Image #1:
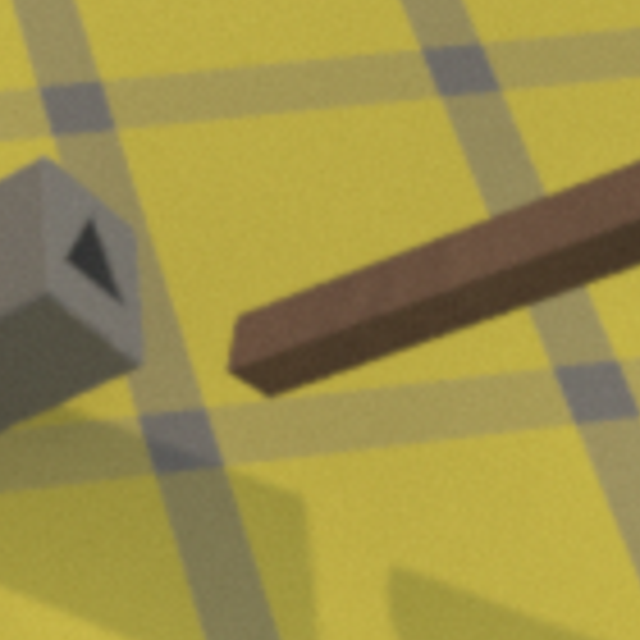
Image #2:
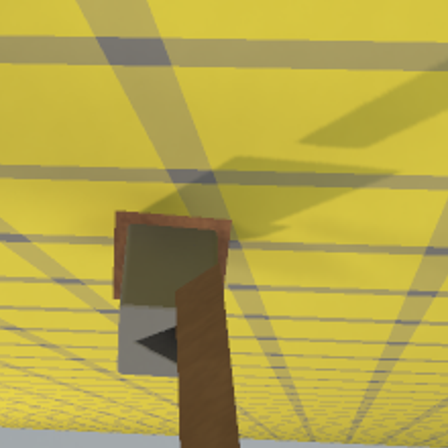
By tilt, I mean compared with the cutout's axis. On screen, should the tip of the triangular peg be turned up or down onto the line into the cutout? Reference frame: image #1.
down
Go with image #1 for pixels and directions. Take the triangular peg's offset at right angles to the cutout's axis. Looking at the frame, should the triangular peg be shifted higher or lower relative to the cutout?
Higher
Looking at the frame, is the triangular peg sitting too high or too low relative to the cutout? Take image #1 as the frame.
Too low
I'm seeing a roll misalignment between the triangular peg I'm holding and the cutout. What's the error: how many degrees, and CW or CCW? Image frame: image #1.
10.9° CCW
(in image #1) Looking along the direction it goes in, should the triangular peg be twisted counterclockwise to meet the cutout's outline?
No.
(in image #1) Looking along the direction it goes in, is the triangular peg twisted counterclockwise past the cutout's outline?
Yes.
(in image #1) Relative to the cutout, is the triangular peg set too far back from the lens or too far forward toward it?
Too far back from the lens, 10 mm.
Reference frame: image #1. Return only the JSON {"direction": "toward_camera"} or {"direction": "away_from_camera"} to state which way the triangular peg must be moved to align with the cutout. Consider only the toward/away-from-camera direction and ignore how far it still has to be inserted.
{"direction": "toward_camera"}
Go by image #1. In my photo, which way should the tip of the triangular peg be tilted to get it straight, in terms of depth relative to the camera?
Away from the camera
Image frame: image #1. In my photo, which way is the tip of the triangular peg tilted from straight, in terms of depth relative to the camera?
Toward the camera
